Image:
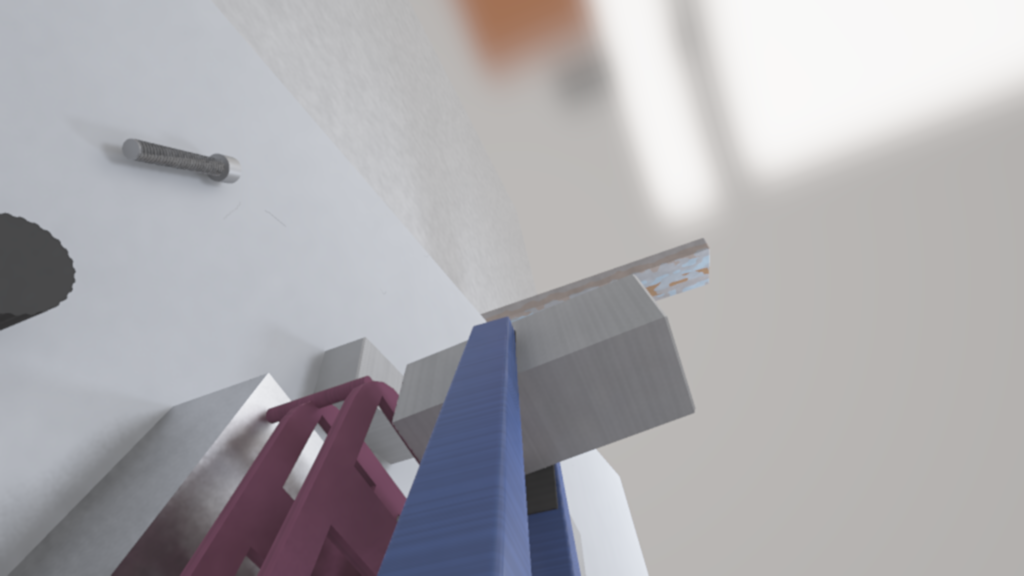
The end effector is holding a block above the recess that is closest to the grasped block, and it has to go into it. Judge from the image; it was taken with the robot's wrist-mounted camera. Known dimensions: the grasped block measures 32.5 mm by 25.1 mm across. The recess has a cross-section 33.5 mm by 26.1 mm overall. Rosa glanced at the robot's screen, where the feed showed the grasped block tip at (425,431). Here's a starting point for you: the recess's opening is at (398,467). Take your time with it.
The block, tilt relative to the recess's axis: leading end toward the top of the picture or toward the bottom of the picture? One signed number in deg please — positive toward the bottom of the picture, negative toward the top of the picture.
+4
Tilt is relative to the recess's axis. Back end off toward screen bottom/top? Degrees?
Toward screen top, 4°
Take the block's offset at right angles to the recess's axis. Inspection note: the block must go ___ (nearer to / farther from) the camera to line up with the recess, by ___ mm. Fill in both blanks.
Nearer to, 1 mm
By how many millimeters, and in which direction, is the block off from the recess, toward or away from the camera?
1 mm away from the camera
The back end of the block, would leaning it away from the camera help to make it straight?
No
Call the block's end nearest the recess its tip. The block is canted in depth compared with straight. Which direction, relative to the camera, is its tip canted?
Toward the camera
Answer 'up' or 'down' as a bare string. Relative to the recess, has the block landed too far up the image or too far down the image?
up
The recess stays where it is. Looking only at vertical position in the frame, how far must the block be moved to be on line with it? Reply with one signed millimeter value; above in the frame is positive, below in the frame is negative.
-8 mm
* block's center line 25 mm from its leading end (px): (503,401)
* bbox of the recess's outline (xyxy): [354, 395, 432, 545]
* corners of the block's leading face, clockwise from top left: (405,368), (450,438), (446,499), (392,423)
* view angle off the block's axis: 68°
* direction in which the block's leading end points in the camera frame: [-0.92, 0.38, 0.10]
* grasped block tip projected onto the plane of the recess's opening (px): (395,440)
